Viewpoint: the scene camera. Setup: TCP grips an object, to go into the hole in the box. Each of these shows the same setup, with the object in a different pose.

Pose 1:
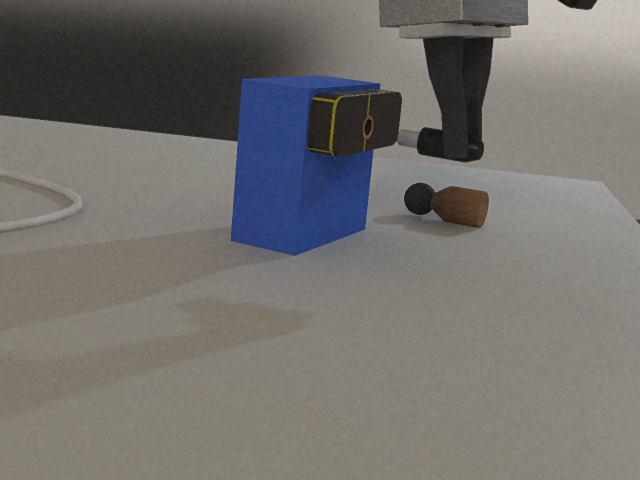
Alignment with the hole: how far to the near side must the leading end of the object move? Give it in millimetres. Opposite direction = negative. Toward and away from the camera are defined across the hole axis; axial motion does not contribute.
-1
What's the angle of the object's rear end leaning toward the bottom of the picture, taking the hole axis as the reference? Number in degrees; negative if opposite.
0
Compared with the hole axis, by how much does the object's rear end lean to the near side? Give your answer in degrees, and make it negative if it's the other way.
3
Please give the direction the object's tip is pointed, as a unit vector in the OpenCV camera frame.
[-0.85, -0.20, 0.49]

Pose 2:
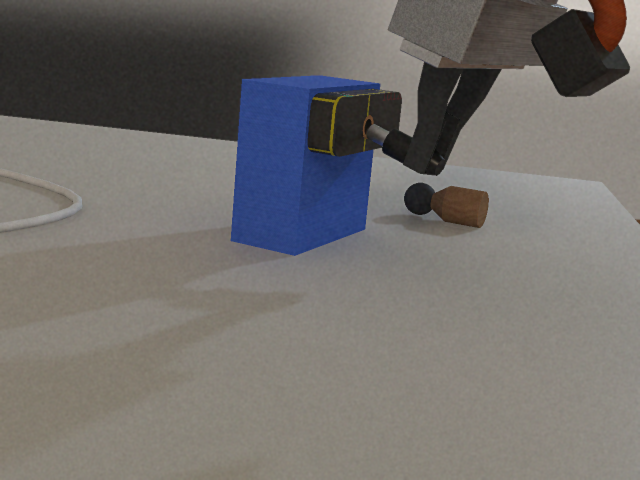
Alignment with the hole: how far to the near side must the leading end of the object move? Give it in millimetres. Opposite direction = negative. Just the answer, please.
0
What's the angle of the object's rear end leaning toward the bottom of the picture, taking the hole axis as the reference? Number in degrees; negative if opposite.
17
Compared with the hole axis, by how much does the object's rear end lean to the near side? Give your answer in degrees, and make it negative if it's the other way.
4
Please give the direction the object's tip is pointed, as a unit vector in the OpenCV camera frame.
[-0.77, -0.47, 0.44]

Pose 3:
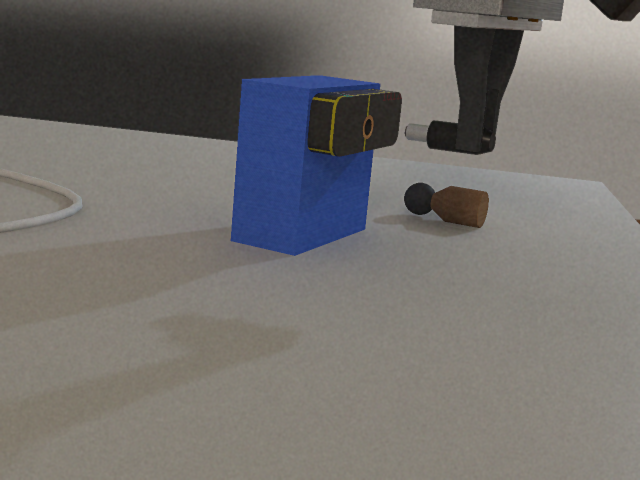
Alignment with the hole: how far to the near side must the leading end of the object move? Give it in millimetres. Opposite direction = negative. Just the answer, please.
-10
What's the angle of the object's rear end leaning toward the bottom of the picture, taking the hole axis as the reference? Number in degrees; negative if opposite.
-1
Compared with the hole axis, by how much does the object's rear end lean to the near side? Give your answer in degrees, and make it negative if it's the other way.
1
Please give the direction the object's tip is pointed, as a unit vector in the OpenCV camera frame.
[-0.87, -0.17, 0.46]

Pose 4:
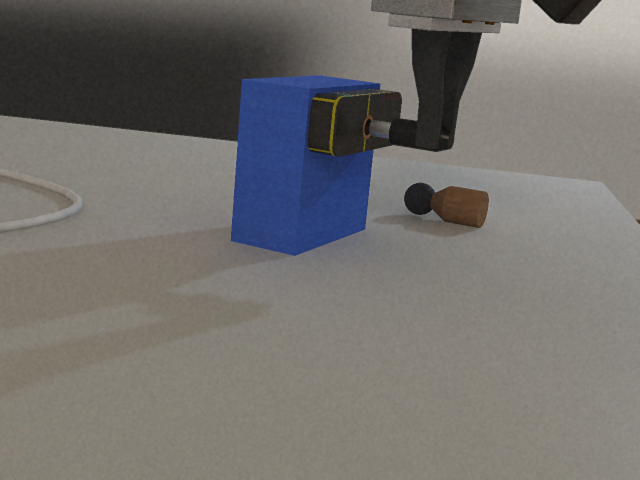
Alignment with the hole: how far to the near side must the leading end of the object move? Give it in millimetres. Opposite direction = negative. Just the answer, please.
0
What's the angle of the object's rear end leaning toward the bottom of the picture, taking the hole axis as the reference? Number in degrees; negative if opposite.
0
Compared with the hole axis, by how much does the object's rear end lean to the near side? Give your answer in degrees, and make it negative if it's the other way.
0
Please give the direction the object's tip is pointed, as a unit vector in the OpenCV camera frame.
[-0.88, -0.19, 0.44]

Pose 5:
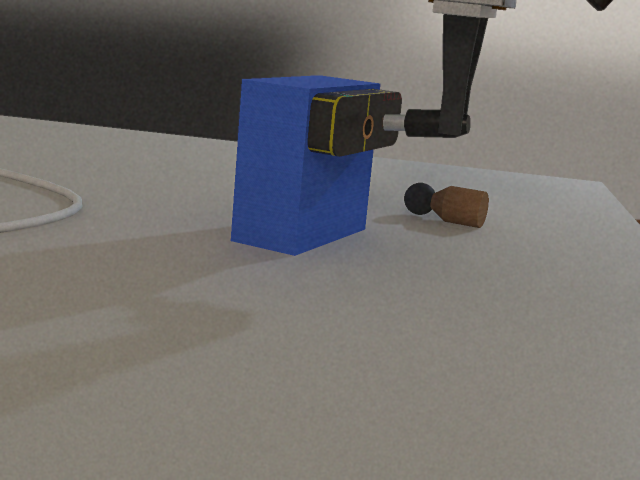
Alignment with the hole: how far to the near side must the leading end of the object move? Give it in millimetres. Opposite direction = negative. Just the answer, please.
0
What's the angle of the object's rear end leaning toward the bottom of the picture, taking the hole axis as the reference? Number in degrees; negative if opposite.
-7
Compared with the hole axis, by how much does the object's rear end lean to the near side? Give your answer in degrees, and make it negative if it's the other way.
-5
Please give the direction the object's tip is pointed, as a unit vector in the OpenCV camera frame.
[-0.93, -0.07, 0.37]

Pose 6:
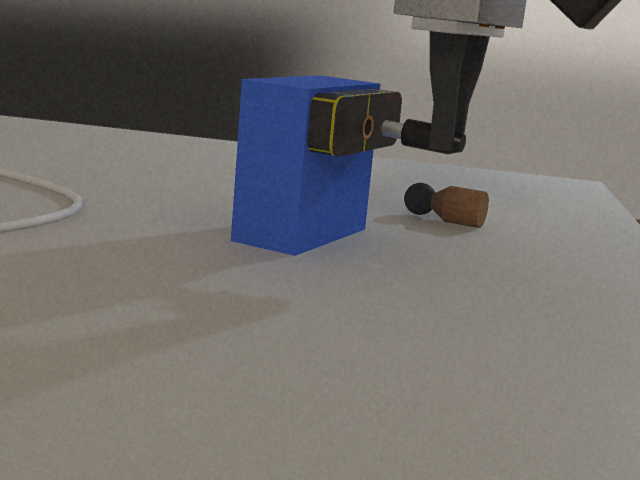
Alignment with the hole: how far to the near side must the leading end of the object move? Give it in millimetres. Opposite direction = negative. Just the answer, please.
7
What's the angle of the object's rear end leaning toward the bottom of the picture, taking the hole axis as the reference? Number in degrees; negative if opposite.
2
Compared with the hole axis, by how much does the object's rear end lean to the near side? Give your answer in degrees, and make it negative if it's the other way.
-1
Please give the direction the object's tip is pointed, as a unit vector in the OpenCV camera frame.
[-0.88, -0.23, 0.43]

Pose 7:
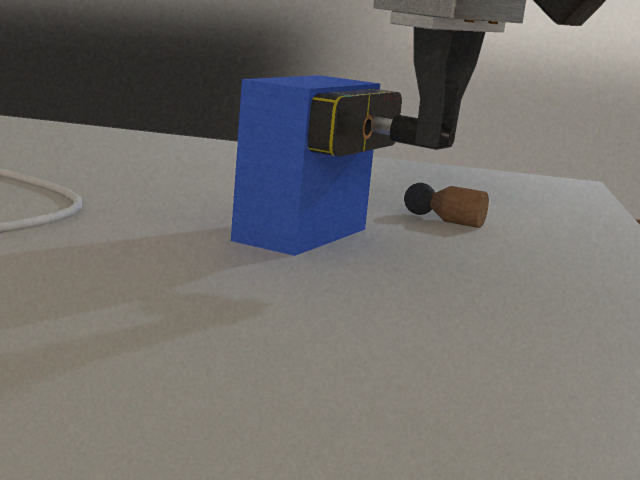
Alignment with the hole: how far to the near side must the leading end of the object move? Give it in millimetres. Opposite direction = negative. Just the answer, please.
3
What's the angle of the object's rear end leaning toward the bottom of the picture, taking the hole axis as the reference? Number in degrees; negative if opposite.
2
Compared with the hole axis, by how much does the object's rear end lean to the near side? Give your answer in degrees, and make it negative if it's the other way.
1
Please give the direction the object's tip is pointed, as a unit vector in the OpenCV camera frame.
[-0.87, -0.22, 0.45]

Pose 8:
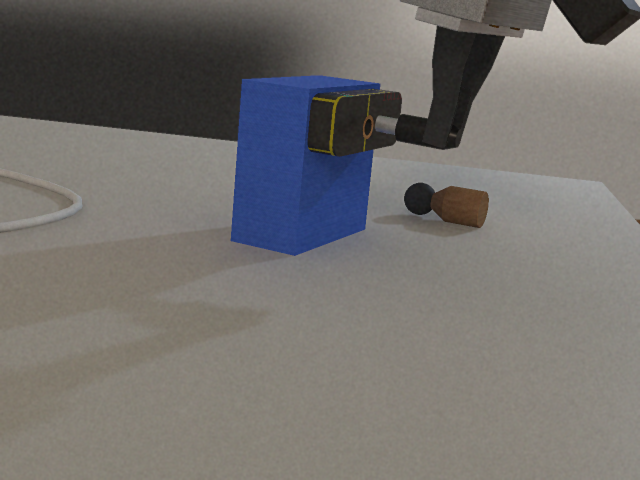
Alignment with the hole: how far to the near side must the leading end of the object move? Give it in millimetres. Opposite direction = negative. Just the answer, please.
-5
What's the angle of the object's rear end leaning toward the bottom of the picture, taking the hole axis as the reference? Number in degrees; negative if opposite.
2
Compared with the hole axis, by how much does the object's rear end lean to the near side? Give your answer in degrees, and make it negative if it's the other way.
-2
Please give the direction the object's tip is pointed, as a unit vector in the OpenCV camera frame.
[-0.89, -0.22, 0.40]
